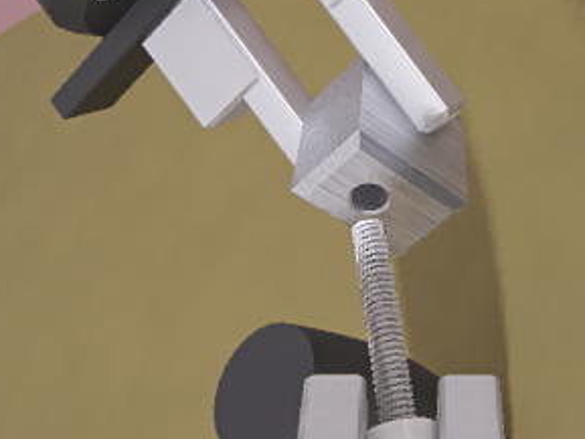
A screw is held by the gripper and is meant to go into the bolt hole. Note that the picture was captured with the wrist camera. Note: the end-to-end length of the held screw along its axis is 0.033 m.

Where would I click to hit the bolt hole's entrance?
(369, 199)
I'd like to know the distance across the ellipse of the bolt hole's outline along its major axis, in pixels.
37
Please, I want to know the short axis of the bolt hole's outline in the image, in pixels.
27
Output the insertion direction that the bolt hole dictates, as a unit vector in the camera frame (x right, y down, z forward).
[-0.04, -0.62, 0.78]
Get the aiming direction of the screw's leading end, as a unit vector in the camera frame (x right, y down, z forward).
[-0.19, -0.82, 0.53]
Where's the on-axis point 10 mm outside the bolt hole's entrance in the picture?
(366, 239)
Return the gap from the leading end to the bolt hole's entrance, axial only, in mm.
23.3
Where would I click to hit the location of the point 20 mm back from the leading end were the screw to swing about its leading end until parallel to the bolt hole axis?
(361, 336)
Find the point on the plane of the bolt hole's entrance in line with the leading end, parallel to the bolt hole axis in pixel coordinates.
(374, 129)
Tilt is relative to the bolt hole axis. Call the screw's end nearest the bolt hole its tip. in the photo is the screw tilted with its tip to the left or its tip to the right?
left
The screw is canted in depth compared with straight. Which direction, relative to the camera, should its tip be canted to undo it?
Away from the camera
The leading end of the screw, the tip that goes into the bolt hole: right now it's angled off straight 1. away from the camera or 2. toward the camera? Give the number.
2
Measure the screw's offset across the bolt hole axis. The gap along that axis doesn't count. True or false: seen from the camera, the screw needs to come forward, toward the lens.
False
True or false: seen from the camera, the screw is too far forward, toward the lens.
True
